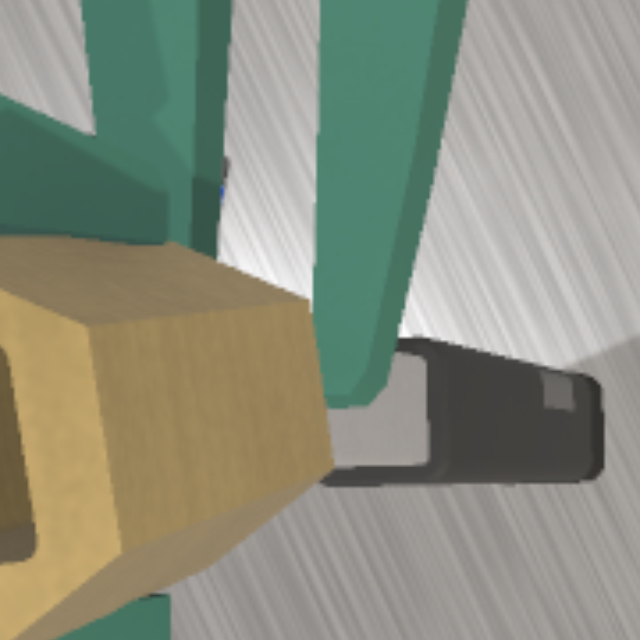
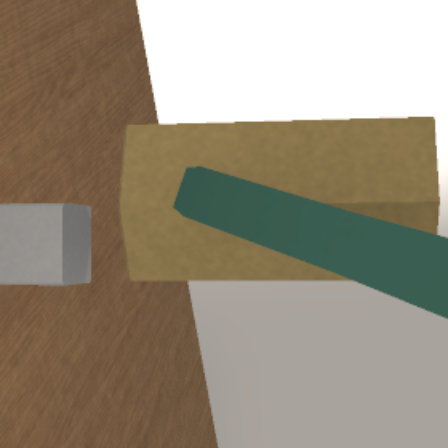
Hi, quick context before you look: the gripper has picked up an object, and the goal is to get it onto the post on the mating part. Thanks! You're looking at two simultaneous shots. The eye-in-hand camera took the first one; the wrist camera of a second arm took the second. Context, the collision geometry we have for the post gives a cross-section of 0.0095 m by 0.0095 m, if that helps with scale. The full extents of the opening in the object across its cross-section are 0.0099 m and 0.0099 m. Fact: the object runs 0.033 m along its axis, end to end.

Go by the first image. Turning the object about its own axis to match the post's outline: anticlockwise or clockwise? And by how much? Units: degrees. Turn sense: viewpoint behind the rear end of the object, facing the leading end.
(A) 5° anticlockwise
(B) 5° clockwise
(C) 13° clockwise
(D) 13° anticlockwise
B
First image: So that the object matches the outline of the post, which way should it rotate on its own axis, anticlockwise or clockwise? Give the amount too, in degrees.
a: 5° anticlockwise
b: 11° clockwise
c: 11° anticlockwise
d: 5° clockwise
d
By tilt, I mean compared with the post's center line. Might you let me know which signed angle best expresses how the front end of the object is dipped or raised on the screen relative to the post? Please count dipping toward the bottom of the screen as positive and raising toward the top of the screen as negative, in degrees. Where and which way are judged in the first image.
-6°
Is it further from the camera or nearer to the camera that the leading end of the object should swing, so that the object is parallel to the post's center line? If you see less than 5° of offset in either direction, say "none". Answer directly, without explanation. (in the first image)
none
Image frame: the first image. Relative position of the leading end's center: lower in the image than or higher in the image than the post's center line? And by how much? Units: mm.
Lower, 1 mm
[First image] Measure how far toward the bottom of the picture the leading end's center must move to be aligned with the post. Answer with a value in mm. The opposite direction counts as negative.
-1
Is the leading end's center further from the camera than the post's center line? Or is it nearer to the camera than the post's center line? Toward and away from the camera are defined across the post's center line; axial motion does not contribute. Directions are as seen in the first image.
Nearer
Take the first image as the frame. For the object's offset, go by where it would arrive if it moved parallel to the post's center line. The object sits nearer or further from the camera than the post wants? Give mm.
Nearer, 5 mm.
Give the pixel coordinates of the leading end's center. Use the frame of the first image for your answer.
[184, 402]
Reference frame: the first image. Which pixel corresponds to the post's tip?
[146, 389]
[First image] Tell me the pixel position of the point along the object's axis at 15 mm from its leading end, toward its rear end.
[84, 425]
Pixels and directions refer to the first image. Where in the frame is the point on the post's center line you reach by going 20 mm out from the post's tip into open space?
[6, 375]
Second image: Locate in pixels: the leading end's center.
[134, 201]
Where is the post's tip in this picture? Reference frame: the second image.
[77, 244]
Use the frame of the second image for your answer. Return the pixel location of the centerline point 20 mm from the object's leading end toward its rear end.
[306, 199]
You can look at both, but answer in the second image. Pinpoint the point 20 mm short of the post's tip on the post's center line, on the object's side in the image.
[243, 244]
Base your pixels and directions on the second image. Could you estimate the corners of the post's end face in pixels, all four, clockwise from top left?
[62, 202], [91, 205], [91, 282], [62, 285]
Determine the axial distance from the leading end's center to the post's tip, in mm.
7 mm
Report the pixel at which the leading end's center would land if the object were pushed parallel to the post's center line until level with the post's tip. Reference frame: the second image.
[81, 201]
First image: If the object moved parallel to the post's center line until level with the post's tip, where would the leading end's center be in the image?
[223, 405]
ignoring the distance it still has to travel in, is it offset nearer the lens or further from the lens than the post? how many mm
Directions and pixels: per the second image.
further from the lens, 1 mm
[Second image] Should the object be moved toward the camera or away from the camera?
toward the camera
